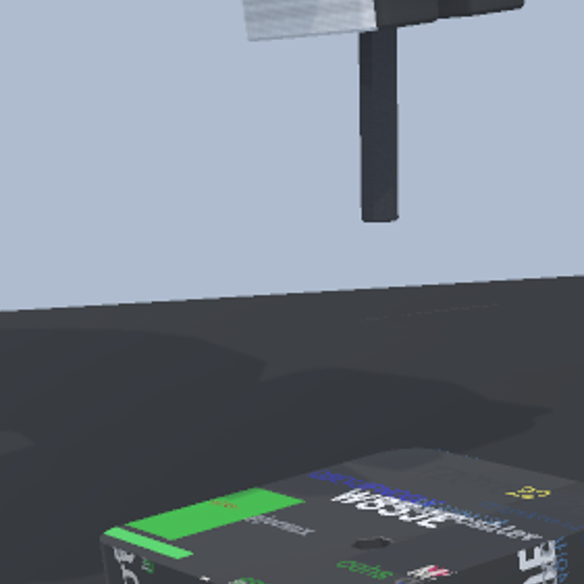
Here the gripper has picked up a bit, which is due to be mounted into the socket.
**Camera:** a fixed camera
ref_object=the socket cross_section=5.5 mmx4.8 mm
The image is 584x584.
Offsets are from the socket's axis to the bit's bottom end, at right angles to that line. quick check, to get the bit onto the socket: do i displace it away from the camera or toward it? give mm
toward the camera, 3.8 mm
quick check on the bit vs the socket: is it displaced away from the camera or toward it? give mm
away from the camera, 3.8 mm
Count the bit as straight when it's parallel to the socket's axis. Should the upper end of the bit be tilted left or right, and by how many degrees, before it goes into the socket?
Left, 5 degrees
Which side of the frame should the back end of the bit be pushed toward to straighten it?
Left
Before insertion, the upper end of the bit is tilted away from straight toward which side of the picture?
Right
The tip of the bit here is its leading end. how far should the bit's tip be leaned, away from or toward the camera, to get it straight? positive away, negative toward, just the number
+5°
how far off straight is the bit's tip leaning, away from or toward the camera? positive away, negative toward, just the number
-5°
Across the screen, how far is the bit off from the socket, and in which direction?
5.0 mm to the right
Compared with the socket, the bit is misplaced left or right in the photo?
Right
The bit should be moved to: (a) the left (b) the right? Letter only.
a
